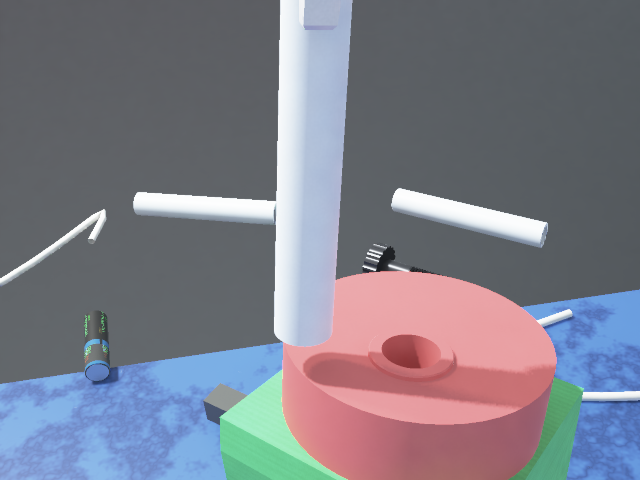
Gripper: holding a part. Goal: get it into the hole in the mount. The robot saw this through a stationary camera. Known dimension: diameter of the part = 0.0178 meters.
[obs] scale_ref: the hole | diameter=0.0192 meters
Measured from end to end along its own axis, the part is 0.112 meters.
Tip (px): (303, 330)
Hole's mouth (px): (411, 350)
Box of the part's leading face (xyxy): [274, 314, 332, 346]
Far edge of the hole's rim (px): (410, 334)
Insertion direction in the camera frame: [-0.05, 0.89, 0.45]
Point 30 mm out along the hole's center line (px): (420, 268)
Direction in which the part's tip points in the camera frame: [-0.05, 0.89, 0.45]
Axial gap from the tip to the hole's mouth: 11.2 mm
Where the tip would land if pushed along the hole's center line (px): (301, 360)
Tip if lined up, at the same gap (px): (414, 321)
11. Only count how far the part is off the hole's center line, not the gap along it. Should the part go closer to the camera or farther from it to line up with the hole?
Farther
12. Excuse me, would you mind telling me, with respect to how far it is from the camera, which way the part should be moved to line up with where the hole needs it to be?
Farther from the camera
